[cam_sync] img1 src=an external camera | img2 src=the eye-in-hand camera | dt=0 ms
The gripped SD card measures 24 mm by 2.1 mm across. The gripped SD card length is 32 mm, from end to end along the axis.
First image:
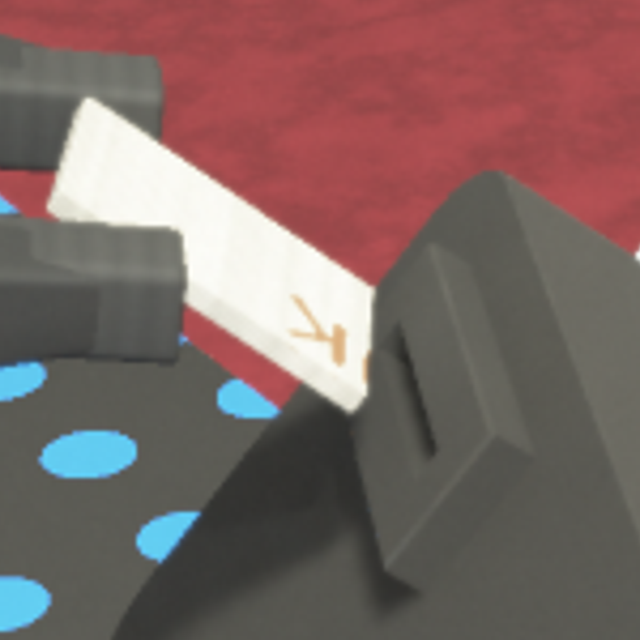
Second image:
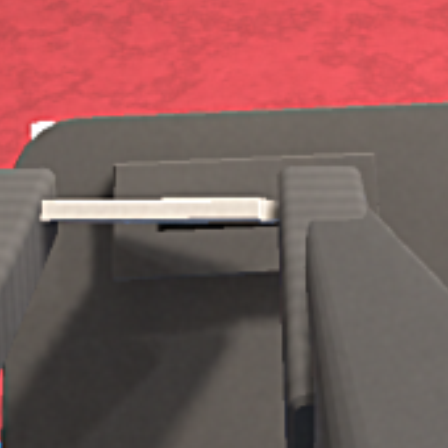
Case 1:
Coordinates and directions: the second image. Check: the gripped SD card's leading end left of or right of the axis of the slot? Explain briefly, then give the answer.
Leading end at [211, 214], slot at [246, 215]
Gap along the axis ≈ 4.2 mm
Pushed straight in, it lands at [213, 215]
Its miss has a component of 33.1 px left
Scale that way ≈ 7.07 px/mm
Offset = 33.1 / 7.07 = 4.7 mm
Final answer: left

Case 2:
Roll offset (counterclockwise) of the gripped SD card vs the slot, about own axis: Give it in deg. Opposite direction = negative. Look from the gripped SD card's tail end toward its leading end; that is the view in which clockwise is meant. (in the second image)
-2

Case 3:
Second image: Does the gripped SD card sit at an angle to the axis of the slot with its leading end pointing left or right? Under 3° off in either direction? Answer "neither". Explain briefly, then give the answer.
Leading end at [211, 214]
30 mm back along its center line: [152, 210]
If it were straight, that would be at [197, 206]
The difference has a component of 45.0 px left
At about 9.33 px/mm, that's 45.0 / 9.33 = 4.8 mm
Its tail end leans asin(4.8 / 30) = 9° that way, so its leading end points right
Final answer: right
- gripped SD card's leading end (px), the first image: [363, 349]
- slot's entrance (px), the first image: [406, 397]
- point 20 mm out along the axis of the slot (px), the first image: [224, 288]
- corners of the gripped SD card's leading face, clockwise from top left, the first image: [374, 290], [367, 396], [353, 413], [361, 306]
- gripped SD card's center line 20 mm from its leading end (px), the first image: [180, 226]
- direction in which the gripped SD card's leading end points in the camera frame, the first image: [0.80, 0.53, 0.30]
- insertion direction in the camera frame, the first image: [0.78, 0.45, 0.44]
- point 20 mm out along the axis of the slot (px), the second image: [243, 210]
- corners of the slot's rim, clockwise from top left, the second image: [156, 206], [334, 198], [336, 223], [156, 231]
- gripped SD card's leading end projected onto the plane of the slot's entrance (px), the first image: [400, 372]
